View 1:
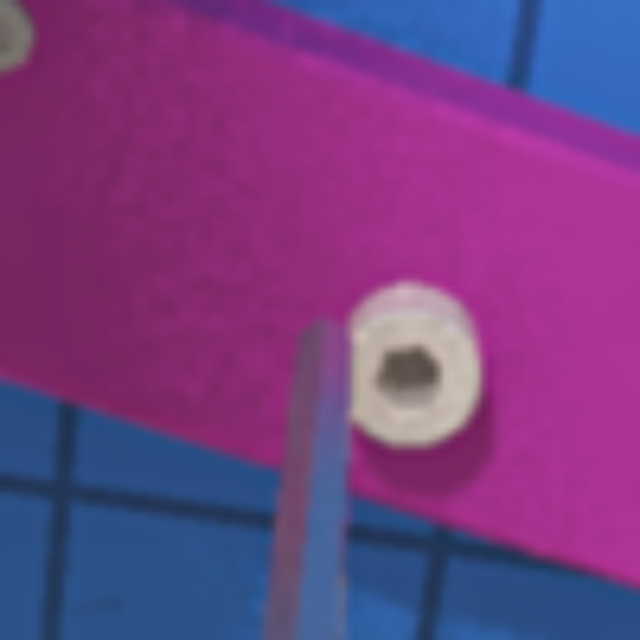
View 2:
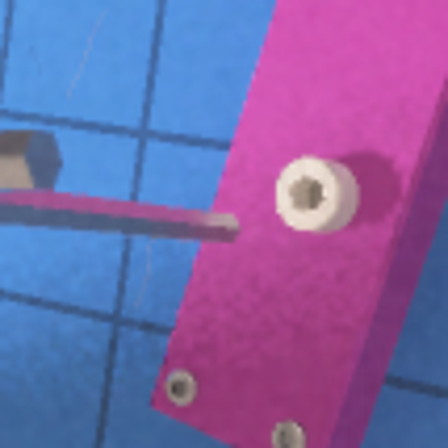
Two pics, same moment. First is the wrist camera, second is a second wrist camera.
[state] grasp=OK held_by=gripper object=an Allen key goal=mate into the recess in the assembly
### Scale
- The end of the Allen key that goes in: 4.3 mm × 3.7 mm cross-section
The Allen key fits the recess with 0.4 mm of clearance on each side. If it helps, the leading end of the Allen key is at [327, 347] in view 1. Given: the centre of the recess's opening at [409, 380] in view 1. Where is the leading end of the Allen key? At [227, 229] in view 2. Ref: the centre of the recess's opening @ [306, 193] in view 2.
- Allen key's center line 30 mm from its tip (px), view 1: [310, 541]
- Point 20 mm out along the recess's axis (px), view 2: [236, 184]
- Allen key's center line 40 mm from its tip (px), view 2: [52, 210]
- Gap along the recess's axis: 11 mm
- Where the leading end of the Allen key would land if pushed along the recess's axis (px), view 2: [267, 232]
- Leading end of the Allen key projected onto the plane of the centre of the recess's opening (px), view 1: [334, 297]

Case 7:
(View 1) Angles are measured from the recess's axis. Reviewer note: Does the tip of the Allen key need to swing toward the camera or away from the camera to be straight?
The tip needs to swing 3° away from the camera.

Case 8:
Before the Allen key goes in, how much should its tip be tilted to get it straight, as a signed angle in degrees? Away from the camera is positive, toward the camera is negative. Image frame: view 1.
+3°

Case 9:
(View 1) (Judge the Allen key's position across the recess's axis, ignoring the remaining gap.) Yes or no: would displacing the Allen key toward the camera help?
No

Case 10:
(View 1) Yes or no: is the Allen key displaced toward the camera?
Yes

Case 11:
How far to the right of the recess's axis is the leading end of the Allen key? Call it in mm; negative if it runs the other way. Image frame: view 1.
-6

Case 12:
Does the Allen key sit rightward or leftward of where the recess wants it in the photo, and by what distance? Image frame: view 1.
Leftward, 6 mm

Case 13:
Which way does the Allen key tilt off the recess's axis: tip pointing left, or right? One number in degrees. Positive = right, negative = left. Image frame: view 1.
-1

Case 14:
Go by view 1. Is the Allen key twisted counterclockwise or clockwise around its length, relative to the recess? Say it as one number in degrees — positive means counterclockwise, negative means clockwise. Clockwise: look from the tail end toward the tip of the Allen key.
+20

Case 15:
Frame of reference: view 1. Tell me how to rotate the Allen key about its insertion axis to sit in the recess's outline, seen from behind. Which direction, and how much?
Clockwise, 20 degrees
